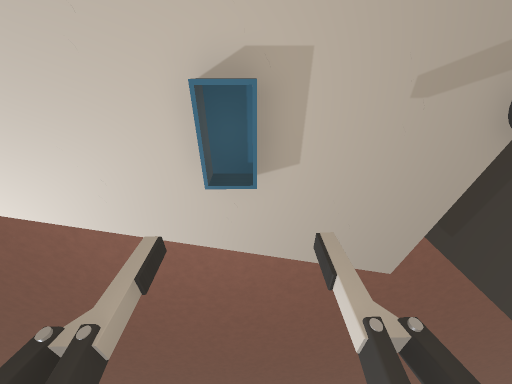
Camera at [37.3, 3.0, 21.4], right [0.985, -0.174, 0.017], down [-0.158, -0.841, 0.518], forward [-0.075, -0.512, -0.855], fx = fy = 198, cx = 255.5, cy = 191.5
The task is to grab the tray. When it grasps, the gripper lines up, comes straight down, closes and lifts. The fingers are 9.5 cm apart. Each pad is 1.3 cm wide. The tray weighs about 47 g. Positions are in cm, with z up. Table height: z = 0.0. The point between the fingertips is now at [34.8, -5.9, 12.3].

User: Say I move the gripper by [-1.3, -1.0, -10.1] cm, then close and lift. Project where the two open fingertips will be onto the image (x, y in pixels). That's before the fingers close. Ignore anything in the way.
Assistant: [191, 183] and [277, 181]

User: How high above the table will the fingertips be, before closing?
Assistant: 2.2 cm

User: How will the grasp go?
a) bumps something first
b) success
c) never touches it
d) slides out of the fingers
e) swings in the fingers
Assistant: b

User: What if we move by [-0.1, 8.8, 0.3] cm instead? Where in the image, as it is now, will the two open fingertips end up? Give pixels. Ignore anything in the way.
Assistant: [64, 90] and [308, 85]

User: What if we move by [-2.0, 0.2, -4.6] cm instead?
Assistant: [161, 204] and [275, 202]

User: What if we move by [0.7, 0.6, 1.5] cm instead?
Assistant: [162, 254] and [335, 250]

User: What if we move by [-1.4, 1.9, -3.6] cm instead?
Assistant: [154, 192] and [281, 190]
